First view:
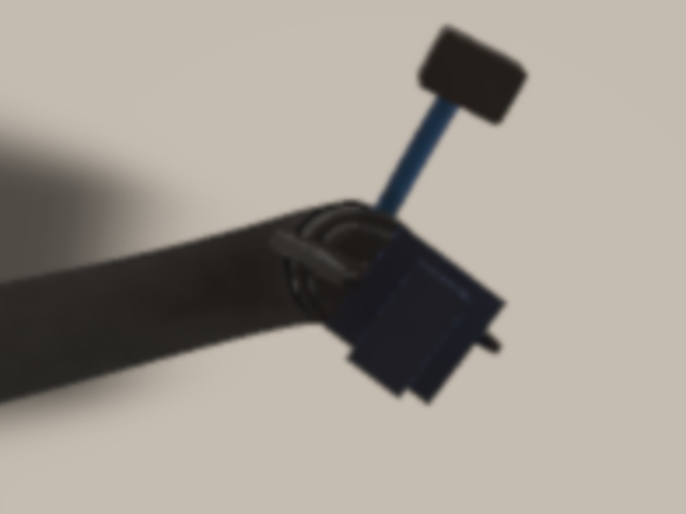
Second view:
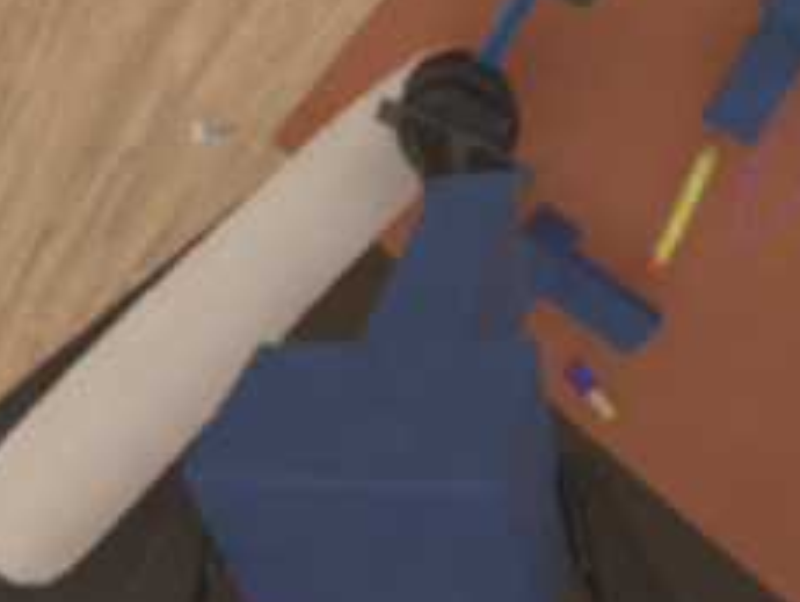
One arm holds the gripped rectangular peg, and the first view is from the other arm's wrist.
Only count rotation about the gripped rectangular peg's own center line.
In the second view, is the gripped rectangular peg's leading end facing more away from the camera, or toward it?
Away
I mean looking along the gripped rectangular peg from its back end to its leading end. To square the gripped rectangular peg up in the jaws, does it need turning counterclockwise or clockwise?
Clockwise
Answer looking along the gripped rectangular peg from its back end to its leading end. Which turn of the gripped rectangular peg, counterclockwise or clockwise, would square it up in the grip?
Clockwise
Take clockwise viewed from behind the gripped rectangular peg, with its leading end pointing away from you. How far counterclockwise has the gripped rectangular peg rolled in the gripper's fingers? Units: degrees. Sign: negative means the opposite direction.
+12
